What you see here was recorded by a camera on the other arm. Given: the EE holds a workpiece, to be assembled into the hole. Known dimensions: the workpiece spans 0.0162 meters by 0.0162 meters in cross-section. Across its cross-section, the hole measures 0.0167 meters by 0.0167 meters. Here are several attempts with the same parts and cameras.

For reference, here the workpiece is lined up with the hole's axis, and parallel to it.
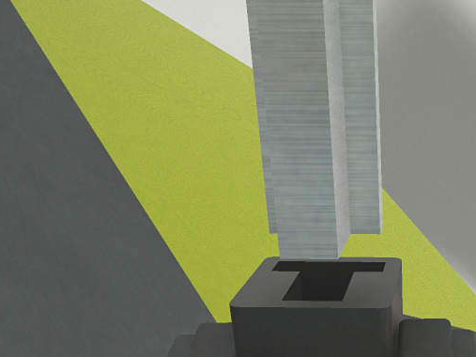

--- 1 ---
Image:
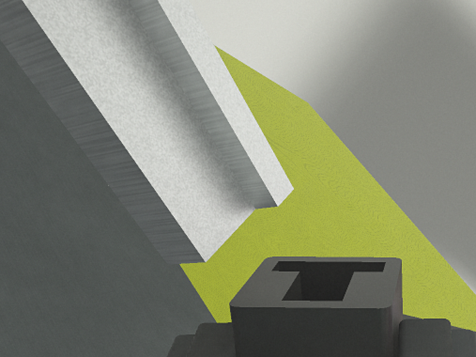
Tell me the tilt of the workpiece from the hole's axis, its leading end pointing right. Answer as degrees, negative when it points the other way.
24

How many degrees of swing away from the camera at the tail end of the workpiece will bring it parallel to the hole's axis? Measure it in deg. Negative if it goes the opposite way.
10

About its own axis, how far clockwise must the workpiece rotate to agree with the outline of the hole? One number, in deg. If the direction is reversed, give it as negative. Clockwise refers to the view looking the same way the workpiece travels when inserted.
-26

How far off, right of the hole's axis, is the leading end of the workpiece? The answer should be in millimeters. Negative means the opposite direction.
-13.3

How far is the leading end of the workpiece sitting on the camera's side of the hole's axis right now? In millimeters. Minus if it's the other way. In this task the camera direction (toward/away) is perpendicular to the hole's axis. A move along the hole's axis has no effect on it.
-3.7
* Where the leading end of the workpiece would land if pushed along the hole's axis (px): [227, 278]
